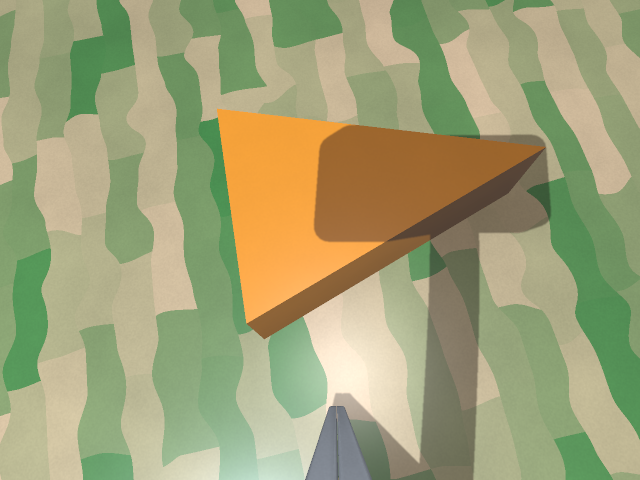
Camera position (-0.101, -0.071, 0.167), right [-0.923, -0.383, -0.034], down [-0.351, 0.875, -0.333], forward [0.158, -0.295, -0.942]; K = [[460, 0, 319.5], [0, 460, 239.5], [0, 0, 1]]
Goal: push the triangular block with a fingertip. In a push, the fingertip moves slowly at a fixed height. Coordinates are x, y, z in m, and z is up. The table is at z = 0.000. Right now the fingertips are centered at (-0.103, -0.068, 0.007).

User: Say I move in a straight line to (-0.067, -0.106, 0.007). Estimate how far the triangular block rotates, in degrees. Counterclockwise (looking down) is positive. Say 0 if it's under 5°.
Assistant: -17

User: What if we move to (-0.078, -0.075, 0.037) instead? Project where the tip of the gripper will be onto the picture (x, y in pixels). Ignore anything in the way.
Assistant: (263, 356)

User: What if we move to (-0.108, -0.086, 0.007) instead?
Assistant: (370, 367)
